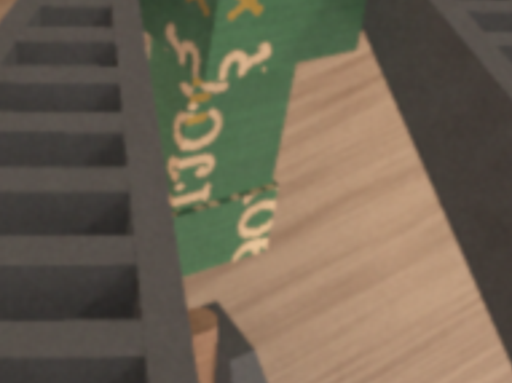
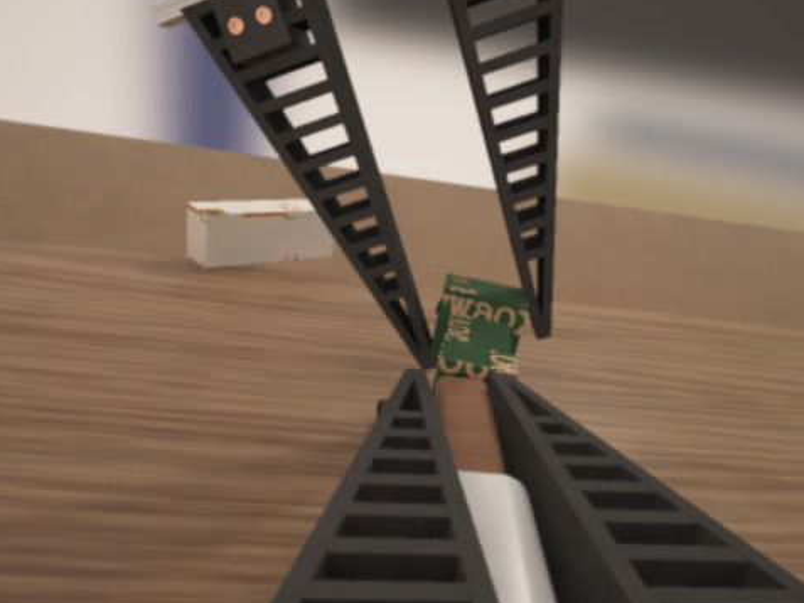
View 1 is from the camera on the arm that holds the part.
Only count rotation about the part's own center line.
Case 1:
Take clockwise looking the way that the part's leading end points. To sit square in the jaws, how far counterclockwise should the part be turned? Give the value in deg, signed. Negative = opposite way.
-28

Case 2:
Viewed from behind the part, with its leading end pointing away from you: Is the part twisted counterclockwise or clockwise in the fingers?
Counterclockwise

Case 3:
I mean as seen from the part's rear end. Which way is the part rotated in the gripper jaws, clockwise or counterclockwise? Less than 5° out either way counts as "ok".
Counterclockwise
